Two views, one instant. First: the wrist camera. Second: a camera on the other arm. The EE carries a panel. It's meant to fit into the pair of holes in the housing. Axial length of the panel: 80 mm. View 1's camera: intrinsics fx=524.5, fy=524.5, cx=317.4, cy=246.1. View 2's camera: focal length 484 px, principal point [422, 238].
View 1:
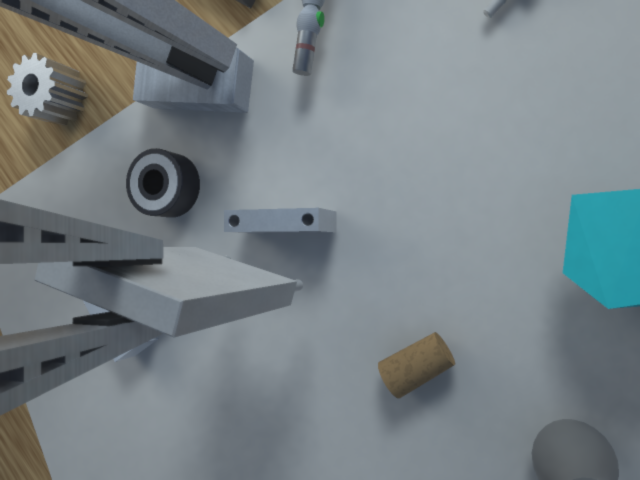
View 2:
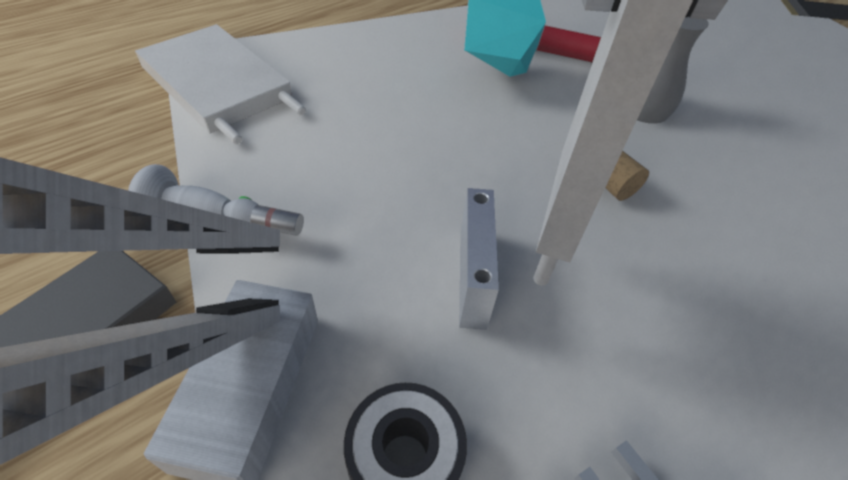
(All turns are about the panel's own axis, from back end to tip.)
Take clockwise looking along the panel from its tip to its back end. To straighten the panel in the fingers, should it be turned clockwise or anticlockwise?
Clockwise
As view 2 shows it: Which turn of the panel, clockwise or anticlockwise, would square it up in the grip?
Anticlockwise
